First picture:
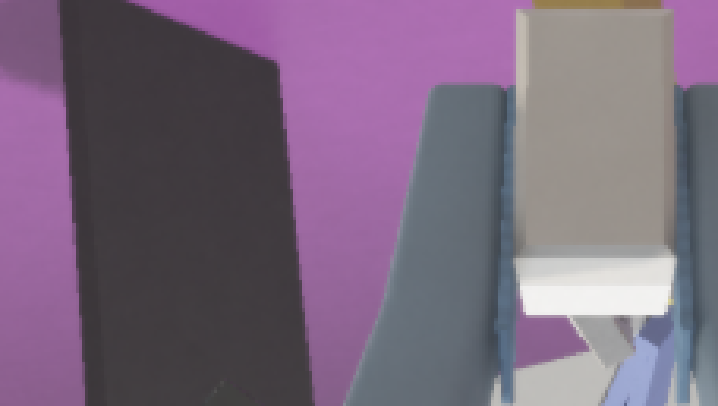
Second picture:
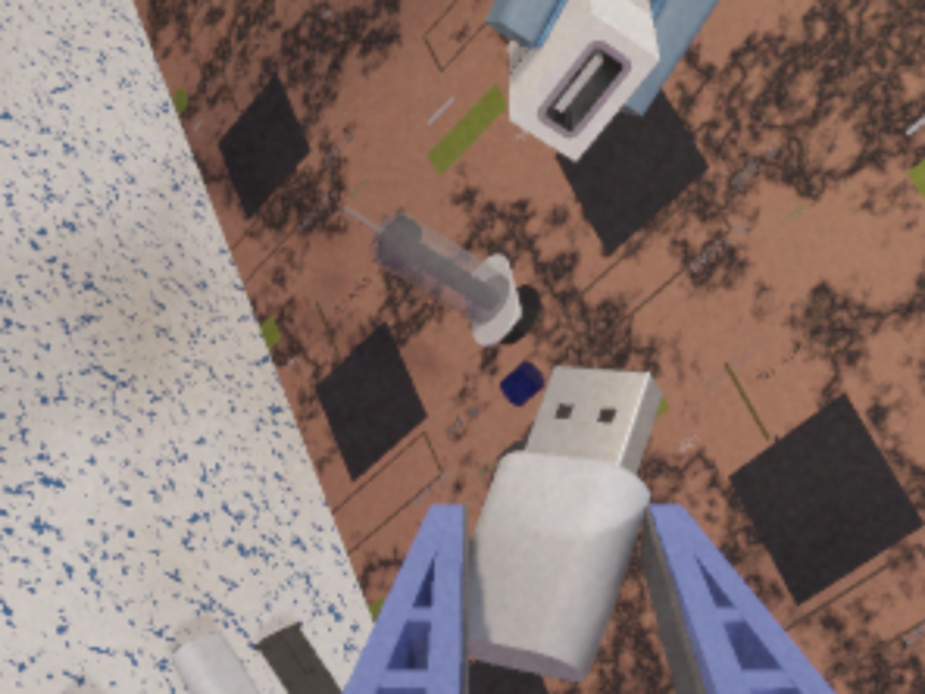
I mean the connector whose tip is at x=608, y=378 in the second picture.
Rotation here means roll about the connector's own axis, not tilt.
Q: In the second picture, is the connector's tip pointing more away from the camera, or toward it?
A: Away
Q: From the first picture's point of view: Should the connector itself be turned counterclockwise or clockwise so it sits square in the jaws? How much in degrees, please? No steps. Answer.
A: 28 degrees counterclockwise
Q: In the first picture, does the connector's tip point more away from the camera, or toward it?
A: Toward
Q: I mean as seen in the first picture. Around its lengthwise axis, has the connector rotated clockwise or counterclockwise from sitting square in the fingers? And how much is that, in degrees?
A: 28 degrees clockwise
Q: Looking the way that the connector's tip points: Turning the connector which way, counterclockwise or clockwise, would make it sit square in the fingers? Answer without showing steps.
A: Clockwise
